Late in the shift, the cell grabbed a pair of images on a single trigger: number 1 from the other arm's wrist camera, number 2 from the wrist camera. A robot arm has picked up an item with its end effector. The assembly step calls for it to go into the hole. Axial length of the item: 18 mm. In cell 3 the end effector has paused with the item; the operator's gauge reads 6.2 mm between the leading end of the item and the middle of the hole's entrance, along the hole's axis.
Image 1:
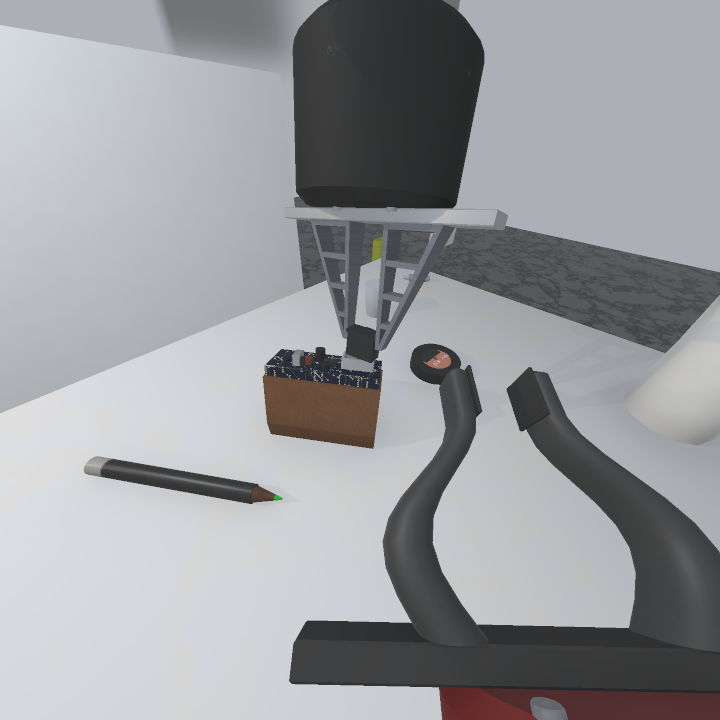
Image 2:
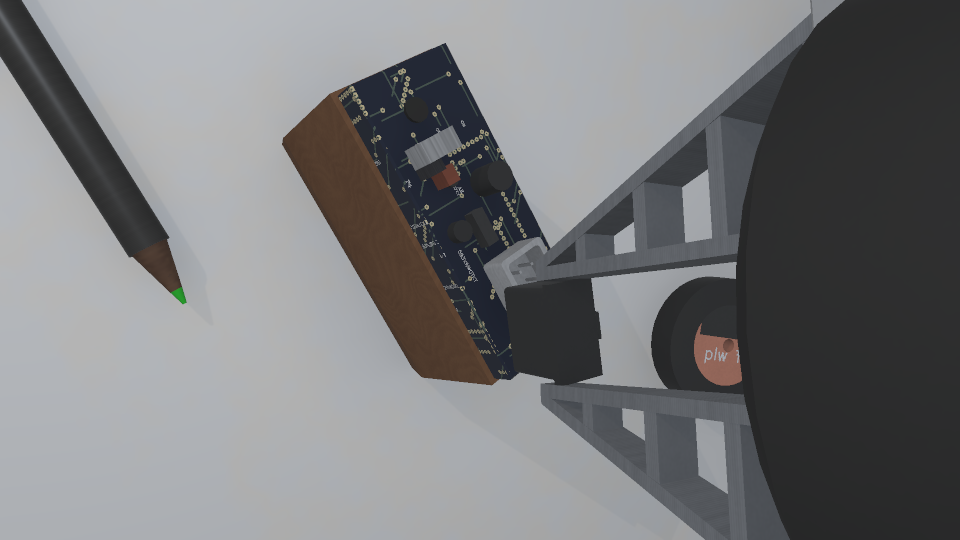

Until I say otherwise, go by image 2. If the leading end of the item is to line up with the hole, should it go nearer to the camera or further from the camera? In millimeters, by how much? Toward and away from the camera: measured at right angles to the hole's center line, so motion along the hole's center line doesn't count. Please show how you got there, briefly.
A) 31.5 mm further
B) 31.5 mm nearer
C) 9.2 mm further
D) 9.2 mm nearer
Image 2: leading end at (527, 326), hole at (541, 289)
Image 1: leading end at (361, 355), hole at (358, 356)
Let g be the gap along the axis, d the offset away from image 2's camera, and s the offset downward in image 2
s ≈ 8.7 mm
In image 2 it looks -4.0 mm out along the axis: 0.6 g + 0.8 d - 0.03 s = -4.0
In image 1 it looks 0.4 mm out along the axis: 0.91 g + 0.34 d - 0.23 s = 0.4
Solving: g = 6.1 mm, d = -9.2 mm
Answer: C
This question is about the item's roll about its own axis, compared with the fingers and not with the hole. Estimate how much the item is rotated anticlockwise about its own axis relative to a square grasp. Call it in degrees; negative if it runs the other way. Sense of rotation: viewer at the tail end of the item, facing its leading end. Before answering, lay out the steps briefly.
Across its leading end, its midline runs from (522, 284) to (533, 367)
Square in the fingers, that would run from (528, 283) to (527, 368)
So it's rolled about 9° anticlockwise
Answer: +9
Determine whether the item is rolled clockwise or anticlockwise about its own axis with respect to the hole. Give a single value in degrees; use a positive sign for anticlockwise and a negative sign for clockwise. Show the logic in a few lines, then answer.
Across its leading end, its midline runs from (522, 284) to (533, 367)
Matched to the hole, that would run from (509, 289) to (545, 361)
So it's rolled about 22° clockwise
Answer: -22
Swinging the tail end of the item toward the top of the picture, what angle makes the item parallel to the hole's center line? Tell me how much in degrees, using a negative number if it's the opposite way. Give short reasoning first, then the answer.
Leading end at (527, 326)
10 mm back along its center line: (553, 328)
If it were straight, that would be at (554, 325)
The difference has a component of 3.2 px toward the bottom of the picture
At about 4.56 px/mm, that's 3.2 / 4.56 = 0.7 mm
Its tail end leans asin(0.7 / 10) = 4° that way, so its leading end points toward the top of the picture
Answer: +4
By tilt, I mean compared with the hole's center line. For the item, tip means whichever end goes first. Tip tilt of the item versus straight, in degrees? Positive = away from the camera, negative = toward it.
+2°
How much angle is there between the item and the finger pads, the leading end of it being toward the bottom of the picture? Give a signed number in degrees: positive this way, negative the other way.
-4
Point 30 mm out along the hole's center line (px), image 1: (361, 315)
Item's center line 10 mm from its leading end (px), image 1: (363, 342)
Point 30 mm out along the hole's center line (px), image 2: (626, 280)
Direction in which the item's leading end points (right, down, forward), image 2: [-0.50, 0.02, 0.87]
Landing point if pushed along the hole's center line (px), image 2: (512, 326)
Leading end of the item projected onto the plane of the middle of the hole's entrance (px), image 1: (361, 363)
